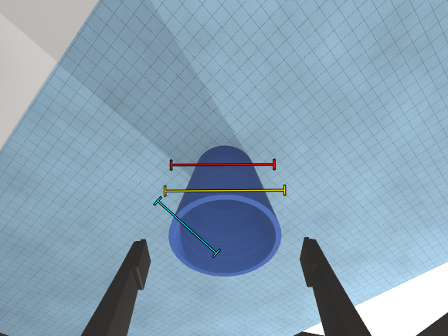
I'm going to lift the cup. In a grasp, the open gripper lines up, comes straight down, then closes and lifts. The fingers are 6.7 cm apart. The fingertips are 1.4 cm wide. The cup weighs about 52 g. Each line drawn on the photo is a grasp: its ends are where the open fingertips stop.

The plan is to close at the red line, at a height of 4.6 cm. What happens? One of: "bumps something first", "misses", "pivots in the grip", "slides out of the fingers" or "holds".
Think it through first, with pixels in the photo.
Open fingertips: [171, 165] and [274, 164]
Way in: clear.
The fingers overlap it by 3.5 cm from their tips.
They meet a corner or a slope.
That's too steep for friction to hold.
Answer: slides out of the fingers
